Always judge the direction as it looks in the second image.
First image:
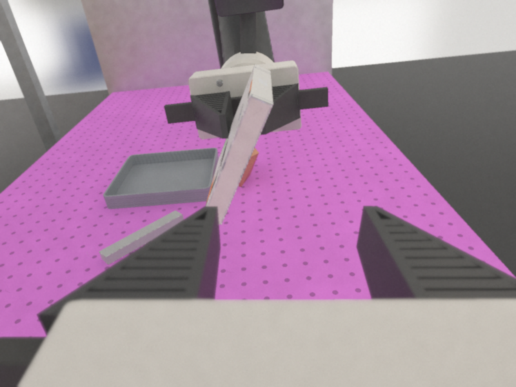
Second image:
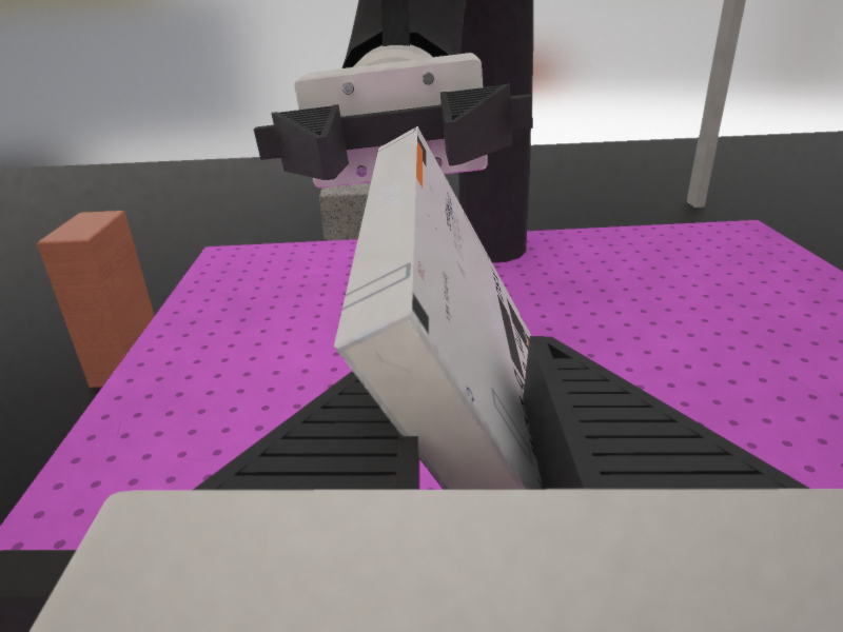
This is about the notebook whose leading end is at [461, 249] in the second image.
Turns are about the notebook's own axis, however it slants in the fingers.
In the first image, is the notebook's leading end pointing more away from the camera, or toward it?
Toward

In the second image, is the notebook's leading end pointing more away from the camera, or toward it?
Away

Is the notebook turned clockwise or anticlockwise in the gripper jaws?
Anticlockwise
